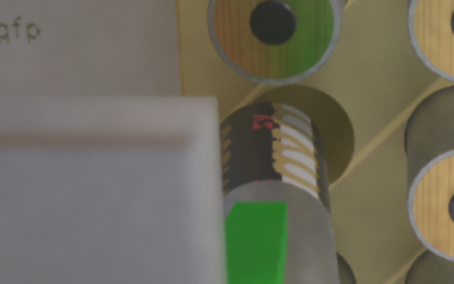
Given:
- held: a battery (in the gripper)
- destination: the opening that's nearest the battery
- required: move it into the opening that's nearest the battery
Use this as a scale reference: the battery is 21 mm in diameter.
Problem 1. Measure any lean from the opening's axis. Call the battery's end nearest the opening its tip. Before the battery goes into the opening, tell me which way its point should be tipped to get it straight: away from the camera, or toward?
Away
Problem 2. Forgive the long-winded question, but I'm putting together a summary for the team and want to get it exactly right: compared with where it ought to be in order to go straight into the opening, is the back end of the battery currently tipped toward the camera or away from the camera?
Away
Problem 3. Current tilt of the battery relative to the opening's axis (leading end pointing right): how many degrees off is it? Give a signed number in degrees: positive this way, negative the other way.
-7
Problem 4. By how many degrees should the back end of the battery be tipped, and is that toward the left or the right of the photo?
7°, toward the left.
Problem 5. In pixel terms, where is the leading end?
[267, 154]
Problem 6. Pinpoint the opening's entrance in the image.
[296, 140]
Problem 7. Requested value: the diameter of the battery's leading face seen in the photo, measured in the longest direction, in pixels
115
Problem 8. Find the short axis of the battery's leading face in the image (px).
103
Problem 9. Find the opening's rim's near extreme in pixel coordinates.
[311, 86]
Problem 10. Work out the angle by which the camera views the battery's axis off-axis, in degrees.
25
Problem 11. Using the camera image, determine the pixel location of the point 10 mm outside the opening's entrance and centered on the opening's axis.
[291, 159]
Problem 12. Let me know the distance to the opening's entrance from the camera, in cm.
24.2 cm
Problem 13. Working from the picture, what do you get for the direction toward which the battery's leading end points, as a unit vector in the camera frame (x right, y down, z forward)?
[-0.10, -0.41, 0.90]
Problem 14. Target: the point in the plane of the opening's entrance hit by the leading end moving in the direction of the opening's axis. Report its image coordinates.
[271, 139]
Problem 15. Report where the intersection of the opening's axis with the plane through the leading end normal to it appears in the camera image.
[292, 155]
